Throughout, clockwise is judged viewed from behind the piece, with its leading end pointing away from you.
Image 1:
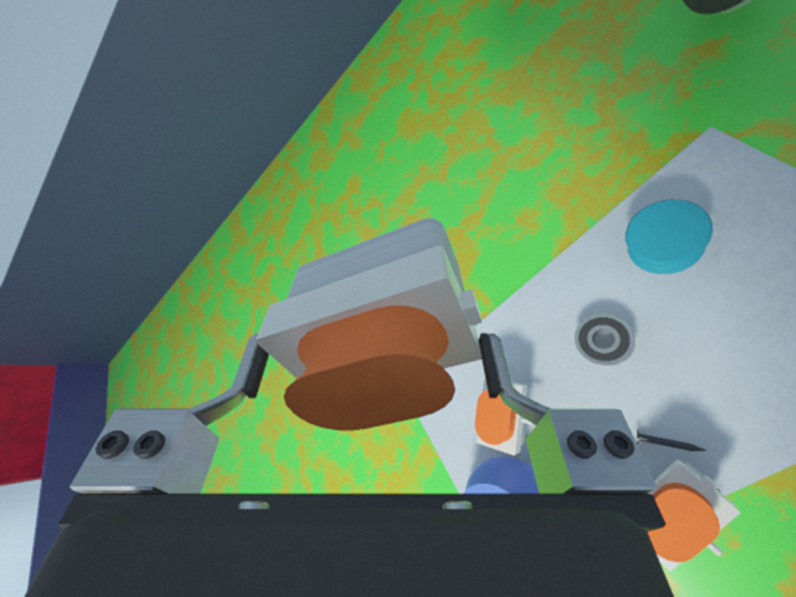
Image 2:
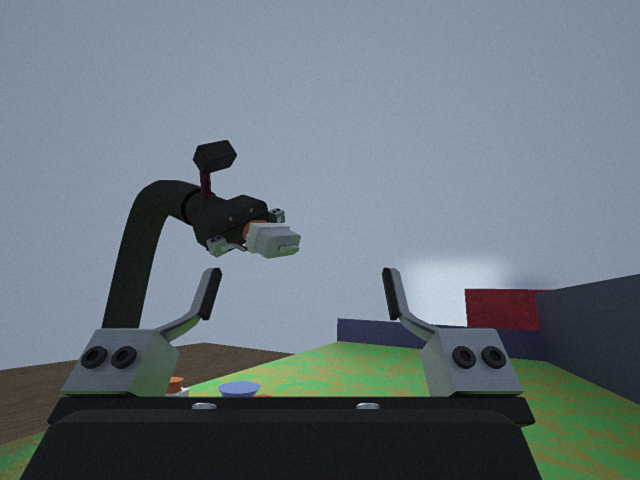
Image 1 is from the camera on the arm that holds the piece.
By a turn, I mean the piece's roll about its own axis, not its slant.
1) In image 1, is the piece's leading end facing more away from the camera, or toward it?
Away

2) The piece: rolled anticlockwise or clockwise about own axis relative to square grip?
Anticlockwise
